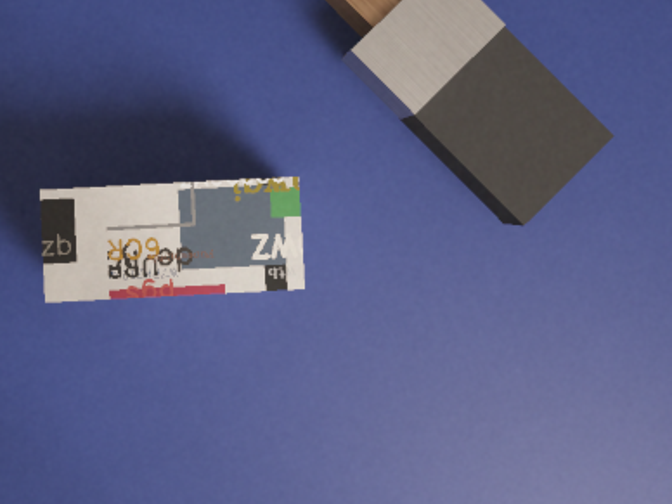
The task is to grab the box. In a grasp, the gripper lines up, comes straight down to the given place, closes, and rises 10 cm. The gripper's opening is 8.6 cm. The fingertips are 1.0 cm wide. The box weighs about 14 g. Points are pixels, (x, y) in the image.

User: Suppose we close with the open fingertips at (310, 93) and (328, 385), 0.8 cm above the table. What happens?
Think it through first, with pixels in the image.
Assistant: Way in: clear.
Between the pads: nothing. They close 0.3 cm to the side of it.
Answer: The fingers miss it, and close on air.
